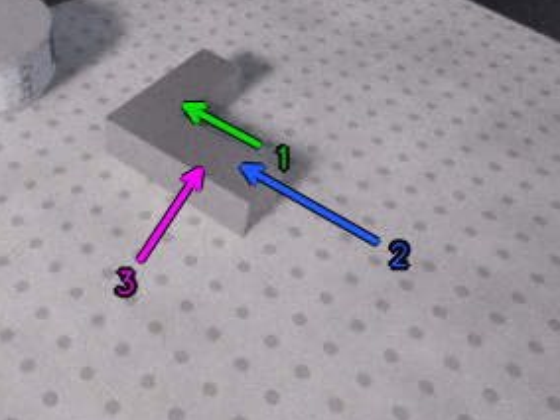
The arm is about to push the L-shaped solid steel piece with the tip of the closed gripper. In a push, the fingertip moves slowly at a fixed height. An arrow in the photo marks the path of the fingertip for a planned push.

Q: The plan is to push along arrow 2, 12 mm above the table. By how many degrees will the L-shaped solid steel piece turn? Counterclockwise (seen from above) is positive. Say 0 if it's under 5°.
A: 0
